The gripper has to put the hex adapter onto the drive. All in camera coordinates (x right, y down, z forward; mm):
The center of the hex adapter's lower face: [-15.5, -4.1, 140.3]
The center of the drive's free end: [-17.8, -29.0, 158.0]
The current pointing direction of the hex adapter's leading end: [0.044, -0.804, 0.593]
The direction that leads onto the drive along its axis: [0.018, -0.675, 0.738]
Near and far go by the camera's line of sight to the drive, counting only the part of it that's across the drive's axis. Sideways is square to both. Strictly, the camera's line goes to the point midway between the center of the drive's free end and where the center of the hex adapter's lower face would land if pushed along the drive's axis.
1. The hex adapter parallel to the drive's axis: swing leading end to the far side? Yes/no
yes
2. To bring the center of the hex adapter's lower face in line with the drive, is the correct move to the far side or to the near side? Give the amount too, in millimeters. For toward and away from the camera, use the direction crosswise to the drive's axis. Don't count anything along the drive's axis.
near side, 5.6 mm
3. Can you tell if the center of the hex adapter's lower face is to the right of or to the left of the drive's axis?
right
